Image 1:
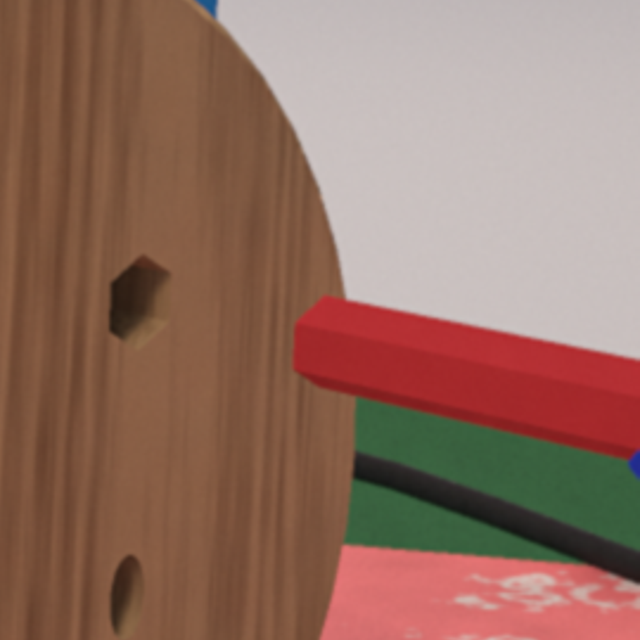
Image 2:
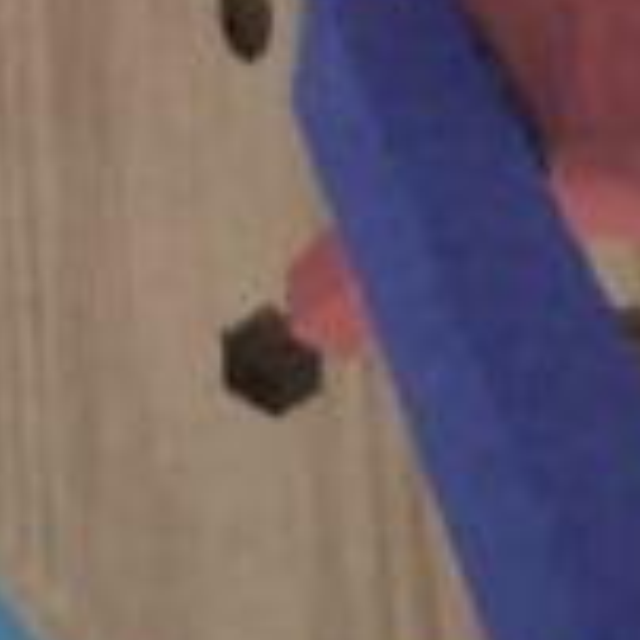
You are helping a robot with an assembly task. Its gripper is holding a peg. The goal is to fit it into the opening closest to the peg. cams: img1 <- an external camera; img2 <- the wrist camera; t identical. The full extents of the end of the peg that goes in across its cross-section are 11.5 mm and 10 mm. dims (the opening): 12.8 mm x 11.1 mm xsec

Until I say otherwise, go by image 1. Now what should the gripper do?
It's lined up and straight, so push it straight in.
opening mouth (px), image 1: [140, 302]
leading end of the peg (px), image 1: [318, 340]
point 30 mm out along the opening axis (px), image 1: [317, 341]
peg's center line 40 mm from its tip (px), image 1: [590, 400]
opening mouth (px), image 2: [272, 360]
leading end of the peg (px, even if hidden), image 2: [337, 303]
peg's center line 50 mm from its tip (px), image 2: [506, 157]
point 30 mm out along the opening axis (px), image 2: [338, 302]
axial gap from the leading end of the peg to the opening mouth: 30.0 mm
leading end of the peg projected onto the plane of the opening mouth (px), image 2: [270, 361]
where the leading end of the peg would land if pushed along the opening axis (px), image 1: [141, 301]

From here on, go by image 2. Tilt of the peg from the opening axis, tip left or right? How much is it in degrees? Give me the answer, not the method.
0°
